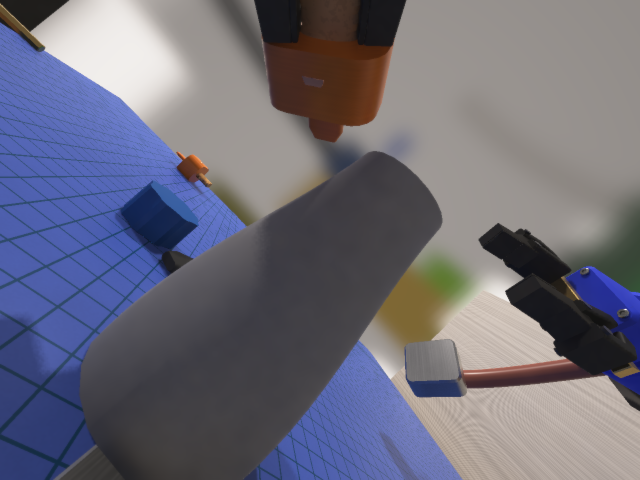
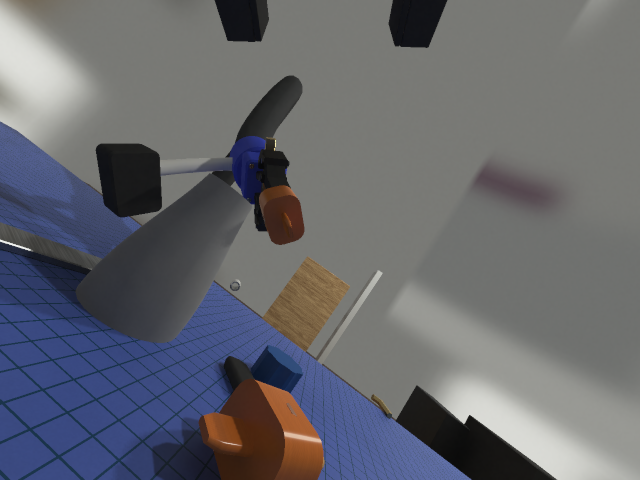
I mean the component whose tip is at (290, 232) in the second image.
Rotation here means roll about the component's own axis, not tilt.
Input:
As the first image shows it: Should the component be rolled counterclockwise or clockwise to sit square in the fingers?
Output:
Counterclockwise
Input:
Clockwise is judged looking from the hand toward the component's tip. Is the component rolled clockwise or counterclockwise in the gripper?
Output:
Clockwise
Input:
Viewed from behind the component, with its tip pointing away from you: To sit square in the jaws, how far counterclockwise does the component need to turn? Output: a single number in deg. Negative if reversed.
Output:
18
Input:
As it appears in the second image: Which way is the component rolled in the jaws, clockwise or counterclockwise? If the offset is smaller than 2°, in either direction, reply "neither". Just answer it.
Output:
Counterclockwise
